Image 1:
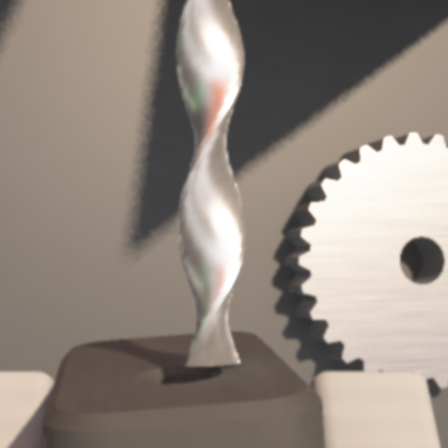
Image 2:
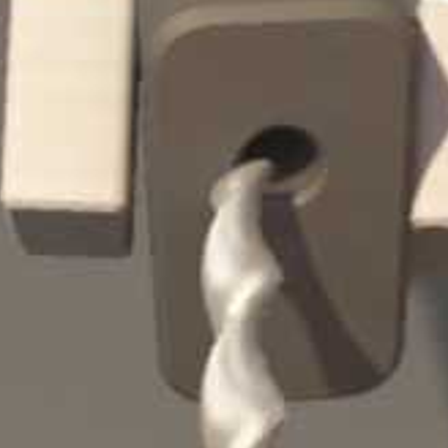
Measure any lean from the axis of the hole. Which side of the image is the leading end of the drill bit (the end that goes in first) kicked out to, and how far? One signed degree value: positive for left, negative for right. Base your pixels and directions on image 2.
-4°
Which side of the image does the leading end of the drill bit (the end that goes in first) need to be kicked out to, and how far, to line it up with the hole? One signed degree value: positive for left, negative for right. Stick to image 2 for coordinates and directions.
4°
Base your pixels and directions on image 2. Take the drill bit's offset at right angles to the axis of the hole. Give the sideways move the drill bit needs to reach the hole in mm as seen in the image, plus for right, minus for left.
+3 mm
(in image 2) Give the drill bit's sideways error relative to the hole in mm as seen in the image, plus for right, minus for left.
-3 mm
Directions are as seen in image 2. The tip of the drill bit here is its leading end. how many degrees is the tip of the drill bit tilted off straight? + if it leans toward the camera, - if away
+4°
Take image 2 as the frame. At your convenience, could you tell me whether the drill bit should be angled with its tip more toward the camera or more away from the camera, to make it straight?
Away
